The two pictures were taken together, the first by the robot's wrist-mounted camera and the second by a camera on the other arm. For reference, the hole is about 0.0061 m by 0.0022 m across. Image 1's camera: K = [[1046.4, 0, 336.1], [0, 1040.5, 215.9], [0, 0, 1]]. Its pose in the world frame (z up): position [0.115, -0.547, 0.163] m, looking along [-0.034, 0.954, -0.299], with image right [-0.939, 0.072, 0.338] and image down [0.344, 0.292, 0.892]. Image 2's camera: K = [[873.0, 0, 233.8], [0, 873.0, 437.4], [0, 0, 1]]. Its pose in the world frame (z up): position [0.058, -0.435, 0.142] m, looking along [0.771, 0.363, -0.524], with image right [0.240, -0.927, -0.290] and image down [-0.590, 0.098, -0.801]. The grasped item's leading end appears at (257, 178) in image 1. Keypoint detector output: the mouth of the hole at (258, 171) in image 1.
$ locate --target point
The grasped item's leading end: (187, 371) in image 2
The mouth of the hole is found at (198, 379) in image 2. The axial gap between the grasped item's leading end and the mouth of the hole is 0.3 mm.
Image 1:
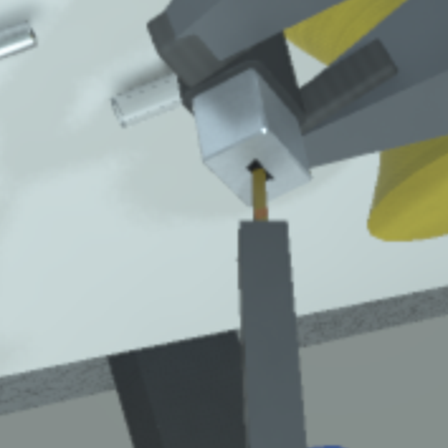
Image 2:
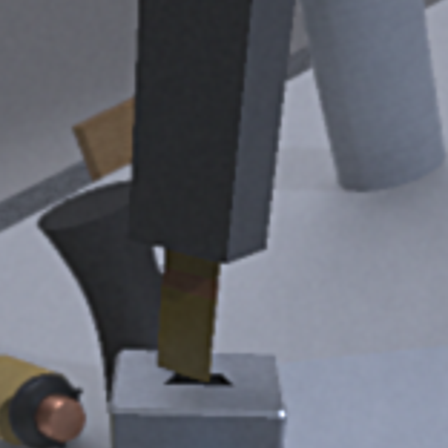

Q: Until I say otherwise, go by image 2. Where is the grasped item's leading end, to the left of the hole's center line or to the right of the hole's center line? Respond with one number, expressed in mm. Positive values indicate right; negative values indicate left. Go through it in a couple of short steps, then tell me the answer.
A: Tip at (187, 371), hole at (198, 379)
Gap along the axis ≈ 0.3 mm
Pushed straight in, it lands at (187, 374)
Its miss has a component of 11.3 px left
Scale that way ≈ 11.45 px/mm
Offset = 11.3 / 11.45 = 1.0 mm
=> -1.0

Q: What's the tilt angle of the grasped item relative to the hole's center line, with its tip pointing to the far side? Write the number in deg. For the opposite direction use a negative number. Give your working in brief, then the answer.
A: Tip at (187, 371)
20 mm back along its center line: (206, 133)
If it were straight, that would be at (192, 137)
The difference has a component of 6.4 px to the far side
At about 3.25 px/mm, that's 6.4 / 3.25 = 2.0 mm
Its tail end leans asin(2.0 / 20) = 6° that way, so its tip points to the near side
=> -6

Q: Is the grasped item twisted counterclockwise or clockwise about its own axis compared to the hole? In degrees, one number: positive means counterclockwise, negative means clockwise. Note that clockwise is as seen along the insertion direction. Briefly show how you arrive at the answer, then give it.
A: Across its tip, its midline runs from (163, 364) to (212, 379)
Matched to the hole, that would run from (158, 369) to (216, 374)
So it's rolled about 32° clockwise
=> -32

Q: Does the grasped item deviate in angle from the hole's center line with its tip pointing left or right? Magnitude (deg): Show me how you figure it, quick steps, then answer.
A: Tip at (187, 371)
20 mm back along its center line: (206, 133)
If it were straight, that would be at (192, 137)
The difference has a component of 14.6 px right
At about 13.12 px/mm, that's 14.6 / 13.12 = 1.1 mm
Its tail end leans asin(1.1 / 20) = 3° that way, so its tip points left
=> left, 3°
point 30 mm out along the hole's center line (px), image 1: (297, 347)
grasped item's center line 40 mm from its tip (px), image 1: (274, 427)
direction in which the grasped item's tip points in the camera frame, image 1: [-0.10, -0.79, 0.61]
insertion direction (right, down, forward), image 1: [-0.21, -0.78, 0.59]
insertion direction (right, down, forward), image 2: [-0.05, 0.84, 0.54]
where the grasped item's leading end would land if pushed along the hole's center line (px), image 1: (257, 177)

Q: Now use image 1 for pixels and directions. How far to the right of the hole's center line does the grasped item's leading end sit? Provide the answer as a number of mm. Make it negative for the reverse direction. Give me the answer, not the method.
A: -0.4
